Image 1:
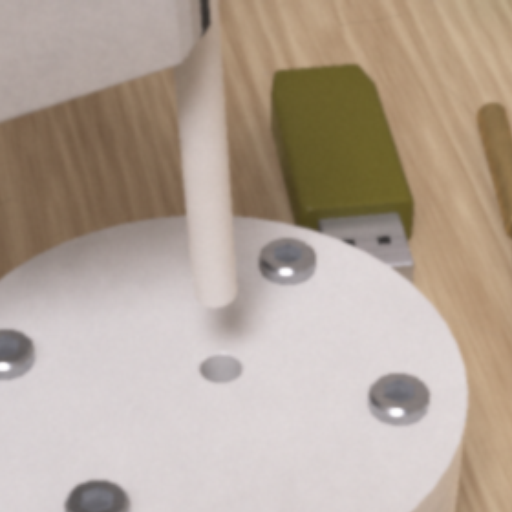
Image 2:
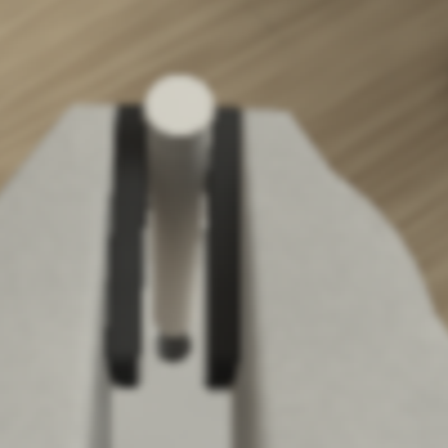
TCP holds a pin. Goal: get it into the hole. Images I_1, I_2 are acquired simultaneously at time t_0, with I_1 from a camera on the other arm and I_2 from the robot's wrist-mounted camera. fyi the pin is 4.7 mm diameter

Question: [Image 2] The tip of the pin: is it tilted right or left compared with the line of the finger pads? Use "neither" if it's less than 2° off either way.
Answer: neither

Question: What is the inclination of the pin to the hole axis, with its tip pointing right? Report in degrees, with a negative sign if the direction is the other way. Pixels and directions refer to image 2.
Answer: -5.3

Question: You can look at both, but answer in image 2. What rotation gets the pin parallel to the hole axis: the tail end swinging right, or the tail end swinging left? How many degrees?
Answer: Left, 5.3°

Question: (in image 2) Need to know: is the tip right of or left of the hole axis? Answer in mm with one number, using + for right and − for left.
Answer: 1.2

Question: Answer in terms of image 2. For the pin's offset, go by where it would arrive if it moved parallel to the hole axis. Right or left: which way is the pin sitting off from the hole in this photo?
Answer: right
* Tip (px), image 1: (215, 292)
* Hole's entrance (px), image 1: (221, 367)
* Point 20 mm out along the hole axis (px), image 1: (217, 229)
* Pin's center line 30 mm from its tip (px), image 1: (198, 70)
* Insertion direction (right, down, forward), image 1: [0.00, 0.67, 0.74]
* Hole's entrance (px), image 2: (172, 344)
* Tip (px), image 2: (173, 316)
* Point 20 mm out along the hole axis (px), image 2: (155, 297)
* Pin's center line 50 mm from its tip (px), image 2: (179, 116)
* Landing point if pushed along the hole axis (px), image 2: (182, 344)
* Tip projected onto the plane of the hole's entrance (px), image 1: (217, 374)

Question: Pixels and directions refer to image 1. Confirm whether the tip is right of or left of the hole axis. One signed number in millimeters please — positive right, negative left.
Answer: -0.4
